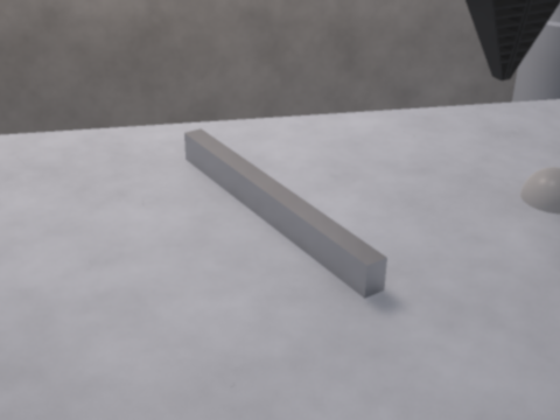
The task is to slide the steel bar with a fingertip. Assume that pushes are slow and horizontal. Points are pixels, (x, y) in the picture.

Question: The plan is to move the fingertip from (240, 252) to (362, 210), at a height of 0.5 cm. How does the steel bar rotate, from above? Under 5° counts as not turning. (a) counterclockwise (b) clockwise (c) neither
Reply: a
